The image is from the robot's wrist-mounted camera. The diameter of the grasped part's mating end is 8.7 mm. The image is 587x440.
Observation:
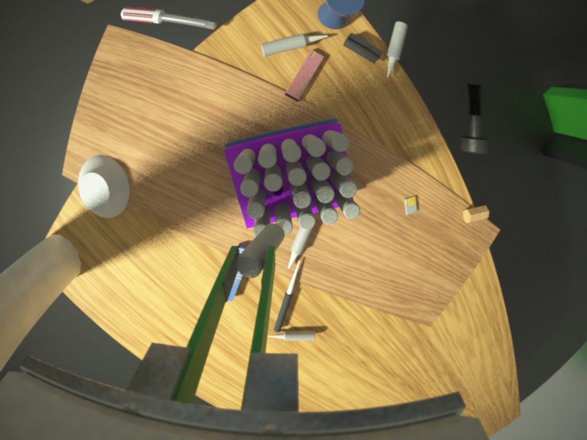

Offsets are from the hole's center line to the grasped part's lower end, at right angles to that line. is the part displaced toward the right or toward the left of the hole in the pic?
toward the right
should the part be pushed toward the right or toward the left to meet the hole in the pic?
toward the left
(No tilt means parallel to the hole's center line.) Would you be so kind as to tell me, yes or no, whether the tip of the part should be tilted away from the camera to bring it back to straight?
No
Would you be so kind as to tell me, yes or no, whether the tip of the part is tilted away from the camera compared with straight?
Yes
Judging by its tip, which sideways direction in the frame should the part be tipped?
Left
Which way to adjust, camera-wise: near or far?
Near.
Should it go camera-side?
Yes.
